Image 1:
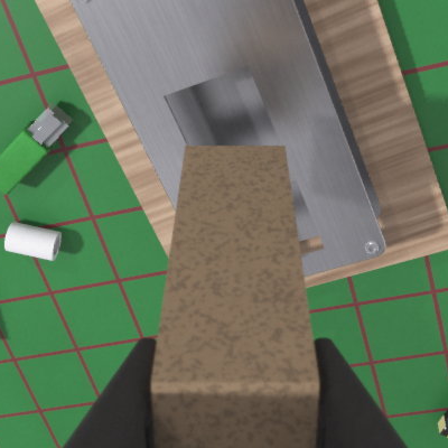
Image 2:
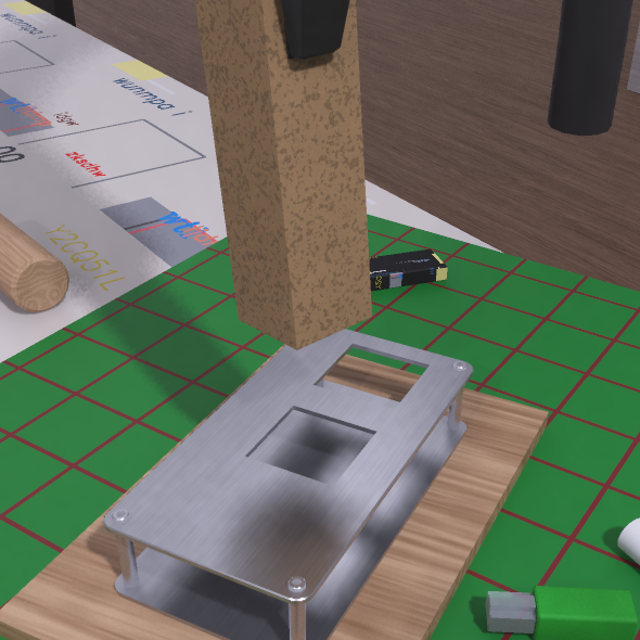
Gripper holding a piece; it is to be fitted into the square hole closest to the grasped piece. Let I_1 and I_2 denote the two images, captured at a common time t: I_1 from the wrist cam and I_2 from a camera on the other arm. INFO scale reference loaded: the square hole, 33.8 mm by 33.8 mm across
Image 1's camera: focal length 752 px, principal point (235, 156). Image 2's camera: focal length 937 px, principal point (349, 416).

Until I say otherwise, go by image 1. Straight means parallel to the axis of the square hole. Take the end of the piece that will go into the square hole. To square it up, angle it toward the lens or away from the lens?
Toward the lens
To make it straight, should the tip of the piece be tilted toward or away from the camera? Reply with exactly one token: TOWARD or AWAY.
TOWARD
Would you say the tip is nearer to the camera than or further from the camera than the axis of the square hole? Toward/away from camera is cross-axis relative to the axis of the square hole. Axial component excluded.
further
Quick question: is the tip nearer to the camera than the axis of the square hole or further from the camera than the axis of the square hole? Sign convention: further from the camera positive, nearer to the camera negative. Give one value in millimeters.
+2.3
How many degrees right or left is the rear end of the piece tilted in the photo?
6° right.
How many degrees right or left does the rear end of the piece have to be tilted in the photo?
6° left.
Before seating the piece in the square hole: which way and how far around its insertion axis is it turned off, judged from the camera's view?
clockwise 22°
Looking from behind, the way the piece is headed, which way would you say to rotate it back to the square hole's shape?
Counterclockwise.
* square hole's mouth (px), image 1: (222, 121)
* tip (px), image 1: (235, 189)
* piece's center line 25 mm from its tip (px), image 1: (235, 229)
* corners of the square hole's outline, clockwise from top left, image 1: (163, 96), (247, 65), (281, 146), (199, 172)
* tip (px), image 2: (304, 318)
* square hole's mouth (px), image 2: (312, 443)
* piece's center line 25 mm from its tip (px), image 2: (298, 246)
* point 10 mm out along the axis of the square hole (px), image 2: (312, 420)
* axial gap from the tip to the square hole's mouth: 44.1 mm
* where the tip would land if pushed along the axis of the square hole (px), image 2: (305, 426)
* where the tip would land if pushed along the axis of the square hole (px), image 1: (247, 133)
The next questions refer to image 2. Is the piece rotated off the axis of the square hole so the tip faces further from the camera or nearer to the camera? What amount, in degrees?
4° nearer
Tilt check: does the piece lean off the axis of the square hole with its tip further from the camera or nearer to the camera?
nearer
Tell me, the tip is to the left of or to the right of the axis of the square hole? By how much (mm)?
2.3 mm left
